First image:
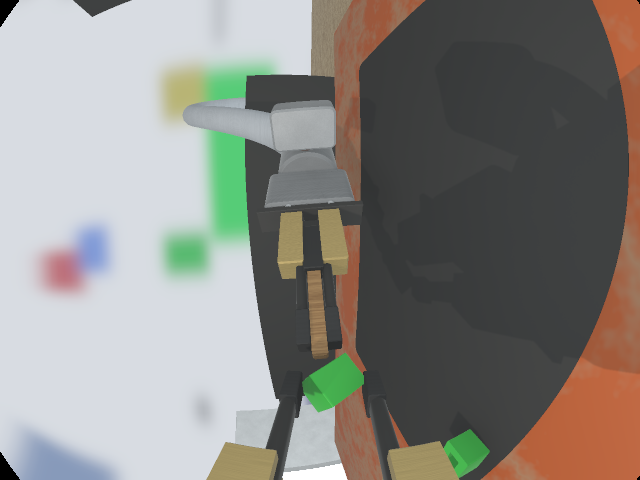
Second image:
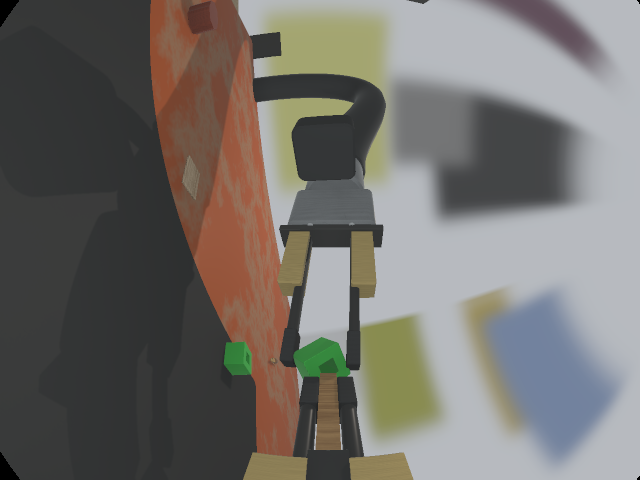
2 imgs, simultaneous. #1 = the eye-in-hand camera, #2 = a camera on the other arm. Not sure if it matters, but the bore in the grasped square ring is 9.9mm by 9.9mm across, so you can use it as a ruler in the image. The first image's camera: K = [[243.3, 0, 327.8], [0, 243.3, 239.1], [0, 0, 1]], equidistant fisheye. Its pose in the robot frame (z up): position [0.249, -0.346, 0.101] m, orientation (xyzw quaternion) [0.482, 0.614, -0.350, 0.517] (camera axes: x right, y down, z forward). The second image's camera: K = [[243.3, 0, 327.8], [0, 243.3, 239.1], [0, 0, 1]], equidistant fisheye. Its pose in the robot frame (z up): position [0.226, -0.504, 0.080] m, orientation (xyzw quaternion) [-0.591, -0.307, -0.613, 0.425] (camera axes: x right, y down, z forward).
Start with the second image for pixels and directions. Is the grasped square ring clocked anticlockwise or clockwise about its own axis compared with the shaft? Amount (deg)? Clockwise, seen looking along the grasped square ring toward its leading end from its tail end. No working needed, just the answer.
20° clockwise
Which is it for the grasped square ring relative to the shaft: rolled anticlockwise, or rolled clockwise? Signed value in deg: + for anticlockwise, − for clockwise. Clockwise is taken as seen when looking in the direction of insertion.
-20
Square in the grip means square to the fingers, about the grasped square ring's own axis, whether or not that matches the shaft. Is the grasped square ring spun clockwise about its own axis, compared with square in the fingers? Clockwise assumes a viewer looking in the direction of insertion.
yes
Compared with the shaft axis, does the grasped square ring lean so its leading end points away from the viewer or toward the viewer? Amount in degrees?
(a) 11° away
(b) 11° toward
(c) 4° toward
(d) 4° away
b
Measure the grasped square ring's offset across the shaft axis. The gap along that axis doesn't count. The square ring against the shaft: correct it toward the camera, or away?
away
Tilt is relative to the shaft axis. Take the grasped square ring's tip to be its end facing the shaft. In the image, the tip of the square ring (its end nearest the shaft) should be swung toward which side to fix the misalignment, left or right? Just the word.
left
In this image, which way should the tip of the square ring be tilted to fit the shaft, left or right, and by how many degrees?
Left, 30 degrees
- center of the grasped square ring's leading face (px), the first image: (321, 369)
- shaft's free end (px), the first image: (320, 357)
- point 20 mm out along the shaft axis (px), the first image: (323, 393)
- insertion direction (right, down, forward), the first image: [-0.09, -0.71, 0.70]
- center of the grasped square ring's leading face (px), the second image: (328, 368)
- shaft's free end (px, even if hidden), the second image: (328, 378)
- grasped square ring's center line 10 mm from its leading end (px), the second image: (320, 364)
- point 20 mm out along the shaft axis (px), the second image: (328, 360)
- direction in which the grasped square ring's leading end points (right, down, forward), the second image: [0.50, -0.17, -0.85]
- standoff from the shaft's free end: 7.4 mm
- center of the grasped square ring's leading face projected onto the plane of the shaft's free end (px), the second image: (328, 375)
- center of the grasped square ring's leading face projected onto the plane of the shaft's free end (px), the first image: (319, 356)
